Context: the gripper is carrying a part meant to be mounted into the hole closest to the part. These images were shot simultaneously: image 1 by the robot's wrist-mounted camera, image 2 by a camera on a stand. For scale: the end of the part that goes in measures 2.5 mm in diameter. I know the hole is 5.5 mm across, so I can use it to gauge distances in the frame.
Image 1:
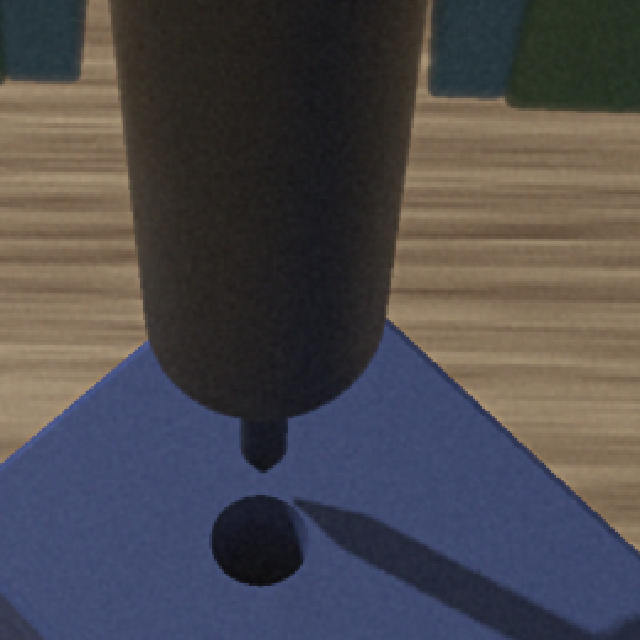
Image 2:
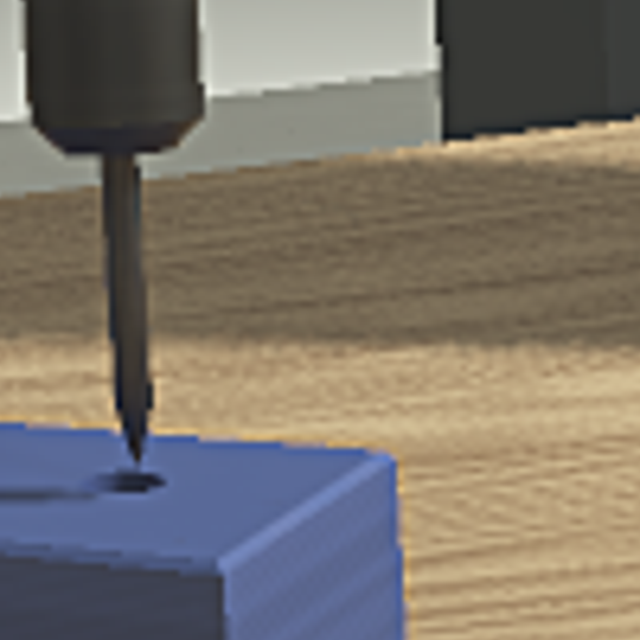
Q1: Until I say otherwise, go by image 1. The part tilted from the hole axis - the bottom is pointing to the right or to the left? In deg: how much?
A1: 2 degrees right
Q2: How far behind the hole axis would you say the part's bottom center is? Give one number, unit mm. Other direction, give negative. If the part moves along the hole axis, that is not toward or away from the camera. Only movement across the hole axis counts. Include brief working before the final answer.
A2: Image 1: bottom at (263, 470), hole at (259, 540)
Image 2: bottom at (137, 463), hole at (122, 482)
Let g be the gap along the axis, d the offset away from image 1's camera, and s the offset to the right in image 1
s ≈ -0.2 mm
In image 1 it looks 3.8 mm out along the axis: 0.4 g + 0.91 d = 3.8
In image 2 it looks 1.2 mm out along the axis: 0.97 g - 0.25 d - 0.07 s = 1.2
Solving: g = 2.1 mm, d = 3.3 mm
Answer: 3.3
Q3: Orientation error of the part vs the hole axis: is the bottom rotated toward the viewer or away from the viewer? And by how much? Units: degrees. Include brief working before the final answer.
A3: If it were straight, the part would be seen about 25° from end-on
It's seen about 20° from end-on
Its tail end leans 25 - 20 = 5° toward the viewer, so its bottom points away from the viewer
Answer: 5 degrees away
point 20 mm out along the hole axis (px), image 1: (277, 367)
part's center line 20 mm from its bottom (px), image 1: (264, 320)
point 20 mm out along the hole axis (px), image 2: (102, 172)
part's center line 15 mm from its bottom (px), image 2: (122, 224)
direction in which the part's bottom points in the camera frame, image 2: [0.06, 1.00, -0.03]
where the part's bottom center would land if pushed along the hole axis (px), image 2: (139, 494)
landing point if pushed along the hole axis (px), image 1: (261, 486)
